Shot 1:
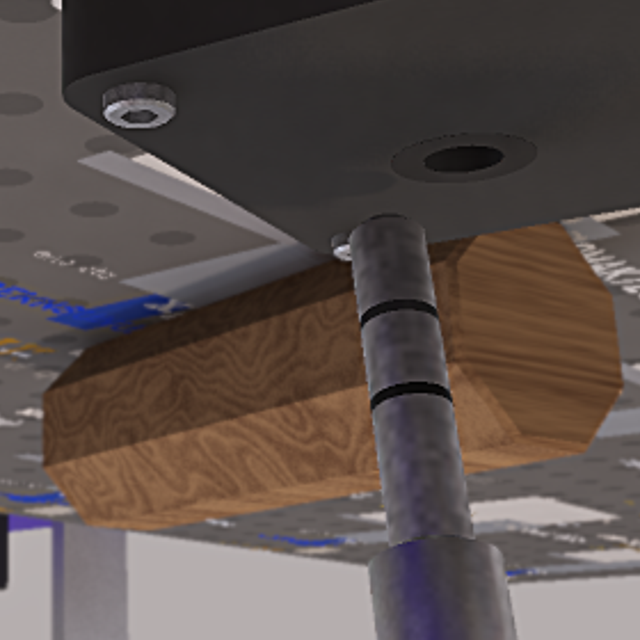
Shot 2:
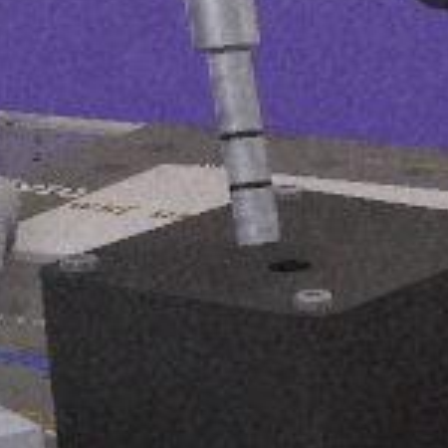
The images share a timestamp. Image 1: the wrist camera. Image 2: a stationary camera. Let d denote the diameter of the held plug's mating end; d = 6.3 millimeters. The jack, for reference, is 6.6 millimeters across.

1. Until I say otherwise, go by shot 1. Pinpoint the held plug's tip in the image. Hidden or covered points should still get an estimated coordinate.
(385, 228)
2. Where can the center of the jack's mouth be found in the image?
(463, 159)
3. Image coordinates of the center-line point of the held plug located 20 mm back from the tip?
(416, 440)
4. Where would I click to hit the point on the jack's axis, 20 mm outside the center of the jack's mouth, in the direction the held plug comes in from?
(486, 395)
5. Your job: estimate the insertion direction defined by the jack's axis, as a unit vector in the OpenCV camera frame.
[0.00, -0.94, 0.34]
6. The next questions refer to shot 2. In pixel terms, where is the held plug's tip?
(261, 249)
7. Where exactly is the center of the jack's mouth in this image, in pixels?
(290, 266)
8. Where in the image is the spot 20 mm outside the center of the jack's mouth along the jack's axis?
(280, 137)
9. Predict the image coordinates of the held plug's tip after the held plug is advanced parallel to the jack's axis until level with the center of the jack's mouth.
(263, 278)
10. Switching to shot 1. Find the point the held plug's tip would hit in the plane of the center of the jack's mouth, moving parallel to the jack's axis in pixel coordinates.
(381, 178)
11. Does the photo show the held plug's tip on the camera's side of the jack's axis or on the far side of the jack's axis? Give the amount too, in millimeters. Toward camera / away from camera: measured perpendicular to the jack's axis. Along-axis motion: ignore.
3.3 mm to the far side
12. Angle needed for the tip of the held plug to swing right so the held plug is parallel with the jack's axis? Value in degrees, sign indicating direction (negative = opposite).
4
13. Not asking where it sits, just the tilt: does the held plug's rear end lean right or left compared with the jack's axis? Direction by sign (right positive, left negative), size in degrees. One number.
4
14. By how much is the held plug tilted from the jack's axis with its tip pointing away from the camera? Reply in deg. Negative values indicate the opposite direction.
15
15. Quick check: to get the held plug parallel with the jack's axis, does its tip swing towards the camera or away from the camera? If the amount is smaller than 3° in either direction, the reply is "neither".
towards
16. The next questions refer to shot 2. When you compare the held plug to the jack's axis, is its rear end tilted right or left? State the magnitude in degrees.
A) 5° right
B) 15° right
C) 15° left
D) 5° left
D
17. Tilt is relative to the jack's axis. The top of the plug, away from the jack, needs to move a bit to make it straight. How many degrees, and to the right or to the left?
5° to the right
